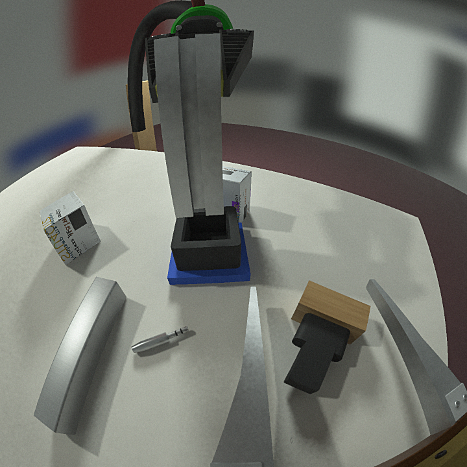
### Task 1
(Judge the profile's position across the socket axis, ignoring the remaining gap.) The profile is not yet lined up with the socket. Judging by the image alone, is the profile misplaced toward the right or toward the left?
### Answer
Toward the left
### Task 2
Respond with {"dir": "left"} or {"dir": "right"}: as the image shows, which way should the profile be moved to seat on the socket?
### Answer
{"dir": "right"}
